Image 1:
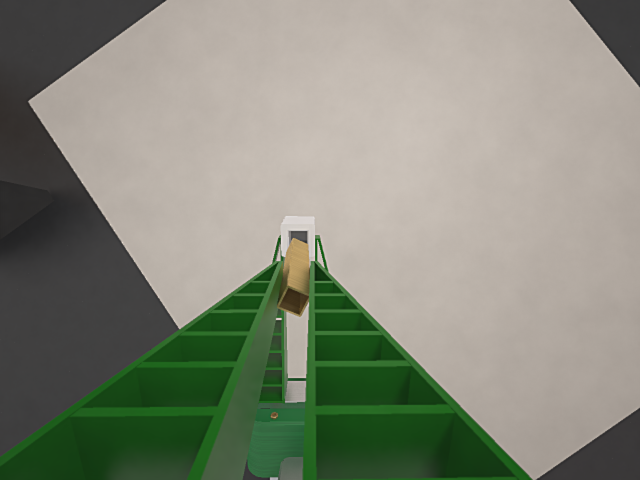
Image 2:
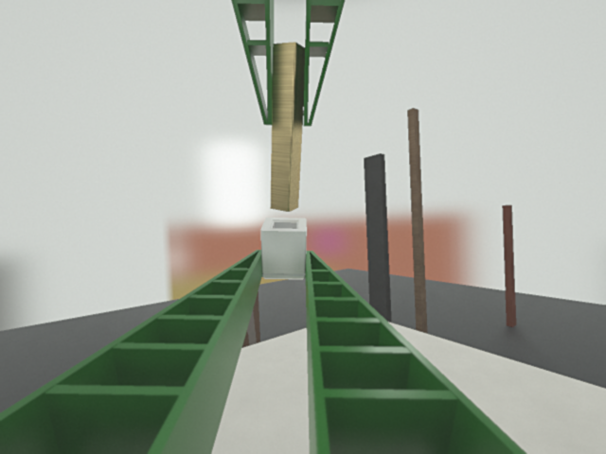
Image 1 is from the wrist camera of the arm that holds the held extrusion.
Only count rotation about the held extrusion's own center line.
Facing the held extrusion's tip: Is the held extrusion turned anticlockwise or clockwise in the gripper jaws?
Anticlockwise
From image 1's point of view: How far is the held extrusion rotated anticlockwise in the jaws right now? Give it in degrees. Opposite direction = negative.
-26
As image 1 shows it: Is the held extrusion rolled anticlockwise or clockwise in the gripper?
Clockwise
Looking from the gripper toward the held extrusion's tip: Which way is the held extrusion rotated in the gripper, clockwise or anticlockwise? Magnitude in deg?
26° clockwise
